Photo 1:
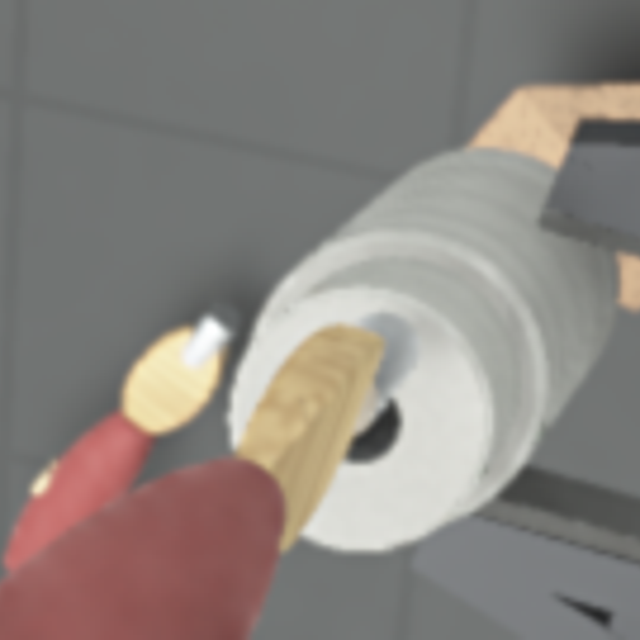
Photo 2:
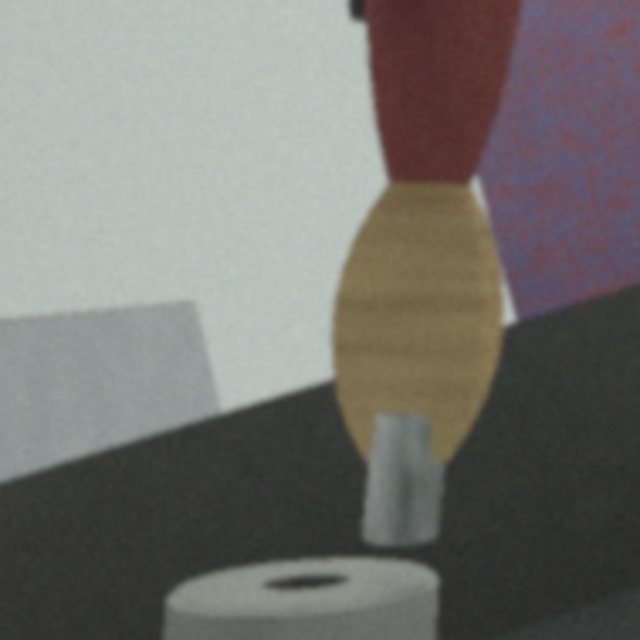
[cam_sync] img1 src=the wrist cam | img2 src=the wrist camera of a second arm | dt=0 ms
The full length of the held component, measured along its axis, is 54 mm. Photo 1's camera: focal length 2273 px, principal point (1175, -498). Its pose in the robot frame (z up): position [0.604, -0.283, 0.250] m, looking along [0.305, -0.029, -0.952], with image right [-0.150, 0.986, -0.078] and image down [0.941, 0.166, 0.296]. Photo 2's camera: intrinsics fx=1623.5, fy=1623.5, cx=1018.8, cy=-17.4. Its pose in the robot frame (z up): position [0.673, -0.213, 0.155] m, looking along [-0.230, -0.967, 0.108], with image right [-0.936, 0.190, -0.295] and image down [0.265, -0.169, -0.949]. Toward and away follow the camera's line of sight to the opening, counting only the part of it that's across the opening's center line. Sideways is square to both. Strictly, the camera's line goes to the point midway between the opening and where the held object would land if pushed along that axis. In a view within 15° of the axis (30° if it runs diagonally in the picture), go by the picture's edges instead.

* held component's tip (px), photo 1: (383, 348)
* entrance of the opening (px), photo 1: (359, 421)
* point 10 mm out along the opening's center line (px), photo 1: (289, 498)
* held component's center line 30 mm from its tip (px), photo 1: (158, 591)
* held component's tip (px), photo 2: (400, 537)
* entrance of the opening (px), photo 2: (306, 581)
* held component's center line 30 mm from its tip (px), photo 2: (440, 55)
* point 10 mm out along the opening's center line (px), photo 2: (317, 415)
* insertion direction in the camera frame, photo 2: [0.00, 0.99, -0.16]
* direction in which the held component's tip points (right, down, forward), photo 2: [-0.04, 0.99, -0.13]
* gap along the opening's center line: 3 mm
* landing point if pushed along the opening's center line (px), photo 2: (398, 583)
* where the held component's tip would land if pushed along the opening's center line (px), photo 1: (399, 330)
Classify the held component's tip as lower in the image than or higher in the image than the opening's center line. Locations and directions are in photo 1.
higher
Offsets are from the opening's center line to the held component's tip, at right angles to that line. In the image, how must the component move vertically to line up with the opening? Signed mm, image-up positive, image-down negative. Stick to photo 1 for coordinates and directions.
-5 mm
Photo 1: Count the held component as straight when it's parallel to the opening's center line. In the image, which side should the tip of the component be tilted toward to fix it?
Right
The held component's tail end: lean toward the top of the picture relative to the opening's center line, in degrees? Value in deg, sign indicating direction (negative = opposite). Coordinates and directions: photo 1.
1
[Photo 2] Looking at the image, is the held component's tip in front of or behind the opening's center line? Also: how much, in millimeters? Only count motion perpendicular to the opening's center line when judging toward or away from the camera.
in front, 2 mm
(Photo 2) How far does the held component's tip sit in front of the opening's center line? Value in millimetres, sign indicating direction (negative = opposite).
2
